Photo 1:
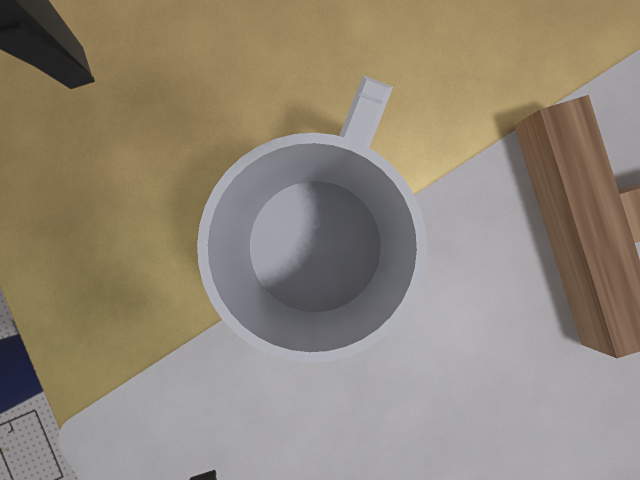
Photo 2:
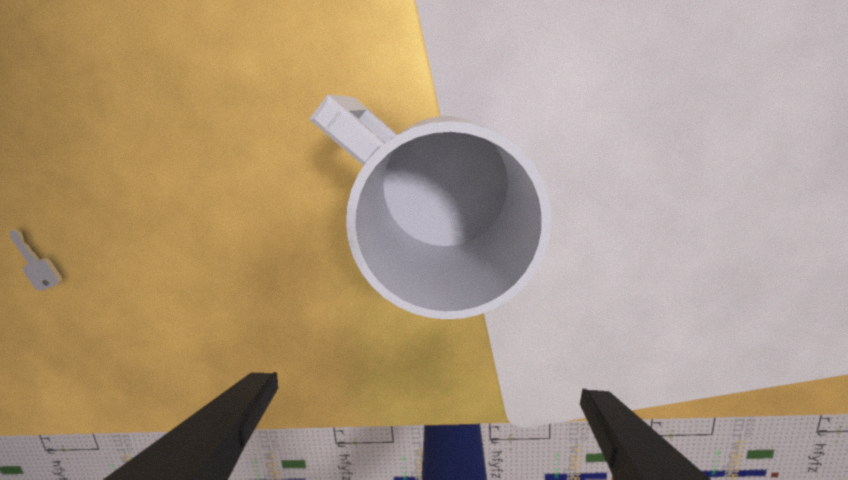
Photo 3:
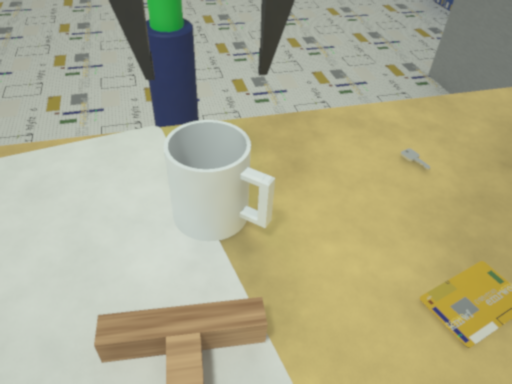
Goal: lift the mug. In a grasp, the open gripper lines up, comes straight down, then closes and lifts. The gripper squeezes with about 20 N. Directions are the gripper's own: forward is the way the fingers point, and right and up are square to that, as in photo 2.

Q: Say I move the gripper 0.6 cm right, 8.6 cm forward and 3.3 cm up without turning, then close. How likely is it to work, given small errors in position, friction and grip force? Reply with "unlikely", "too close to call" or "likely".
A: likely

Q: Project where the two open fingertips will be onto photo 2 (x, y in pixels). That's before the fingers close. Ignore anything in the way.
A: [352, 208] and [546, 216]
